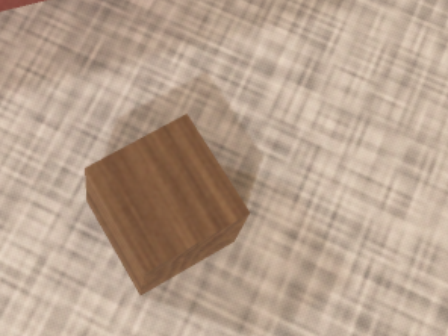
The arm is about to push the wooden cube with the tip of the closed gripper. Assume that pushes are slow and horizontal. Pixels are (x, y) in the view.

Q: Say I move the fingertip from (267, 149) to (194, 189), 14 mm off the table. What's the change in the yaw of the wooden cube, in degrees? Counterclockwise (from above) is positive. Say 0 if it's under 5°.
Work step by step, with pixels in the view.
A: In the view, it goes mostly left.
The center of mass is at (163, 206).
The push's line passes through the center of mass.
Pushing left, through the center of mass, slides it with almost no turn.
Answer: 0
